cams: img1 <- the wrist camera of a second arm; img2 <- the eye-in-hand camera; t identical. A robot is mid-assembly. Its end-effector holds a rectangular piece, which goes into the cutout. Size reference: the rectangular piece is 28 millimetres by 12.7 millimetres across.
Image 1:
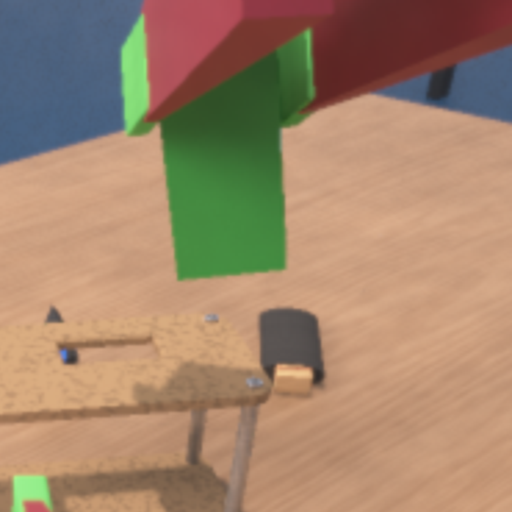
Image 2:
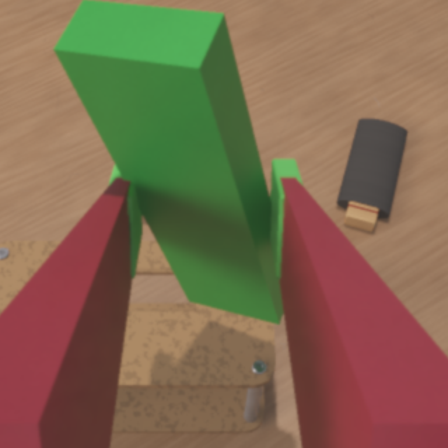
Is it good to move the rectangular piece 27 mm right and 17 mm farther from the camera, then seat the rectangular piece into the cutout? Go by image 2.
Not yet. That move goes the wrong way. Swing the rectangular piece's top 12° right, pivoting on its bottom. Roll it 20° counterclockwise, as seen from its top. Shift the rectangular piece 27 mm left and 17 mm farther from the camera. Then push it straight in.
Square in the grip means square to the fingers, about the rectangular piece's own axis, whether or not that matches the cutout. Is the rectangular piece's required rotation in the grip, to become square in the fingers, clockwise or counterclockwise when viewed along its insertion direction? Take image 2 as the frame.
Counterclockwise
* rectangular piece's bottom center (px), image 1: (232, 264)
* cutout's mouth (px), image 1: (109, 348)
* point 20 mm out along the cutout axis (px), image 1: (113, 286)
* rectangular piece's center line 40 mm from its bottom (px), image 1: (220, 115)
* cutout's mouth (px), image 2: (152, 289)
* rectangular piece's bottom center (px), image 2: (240, 293)
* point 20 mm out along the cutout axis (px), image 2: (149, 262)
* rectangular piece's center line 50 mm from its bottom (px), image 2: (205, 204)
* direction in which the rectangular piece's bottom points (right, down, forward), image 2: [0.20, 0.56, 0.80]
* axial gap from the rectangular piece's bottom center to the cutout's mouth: 31 mm
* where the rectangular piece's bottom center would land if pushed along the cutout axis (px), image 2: (236, 334)
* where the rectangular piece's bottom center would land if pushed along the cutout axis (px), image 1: (217, 367)
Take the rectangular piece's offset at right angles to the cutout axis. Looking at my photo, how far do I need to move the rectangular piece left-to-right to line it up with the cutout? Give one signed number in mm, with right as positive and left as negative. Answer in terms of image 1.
-32 mm
